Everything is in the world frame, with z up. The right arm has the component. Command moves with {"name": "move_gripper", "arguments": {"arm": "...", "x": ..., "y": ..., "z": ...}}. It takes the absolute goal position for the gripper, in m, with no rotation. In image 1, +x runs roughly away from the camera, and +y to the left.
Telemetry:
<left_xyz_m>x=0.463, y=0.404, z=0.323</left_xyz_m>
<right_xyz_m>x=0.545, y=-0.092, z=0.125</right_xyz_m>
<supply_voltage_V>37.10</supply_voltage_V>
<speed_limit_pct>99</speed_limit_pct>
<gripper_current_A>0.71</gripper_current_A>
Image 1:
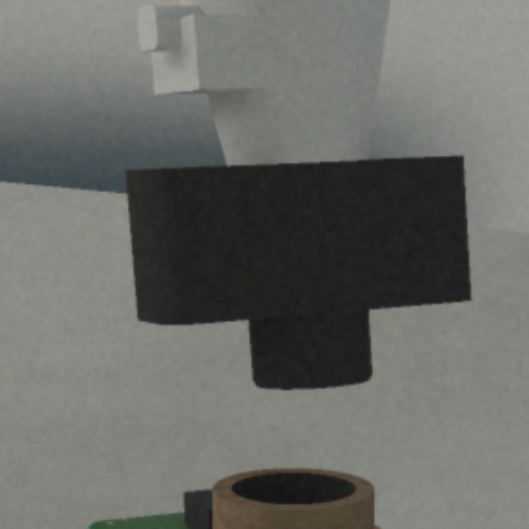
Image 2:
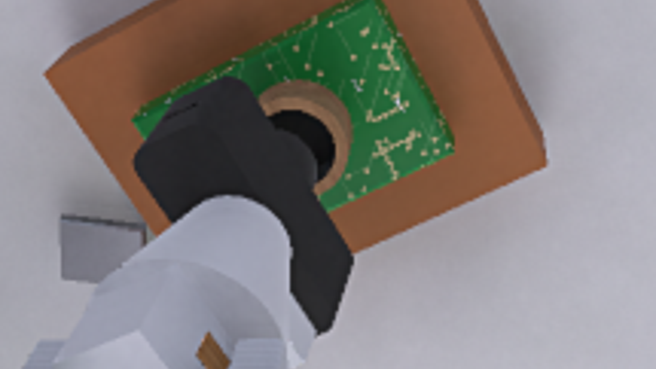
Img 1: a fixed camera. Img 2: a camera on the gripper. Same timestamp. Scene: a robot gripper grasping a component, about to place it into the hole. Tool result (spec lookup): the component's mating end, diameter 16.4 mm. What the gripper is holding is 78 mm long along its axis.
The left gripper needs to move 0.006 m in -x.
{"name": "move_gripper", "arguments": {"arm": "left", "x": 0.457, "y": 0.404, "z": 0.323}}
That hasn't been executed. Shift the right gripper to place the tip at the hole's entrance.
{"name": "move_gripper", "arguments": {"arm": "right", "x": 0.544, "y": -0.089, "z": 0.110}}
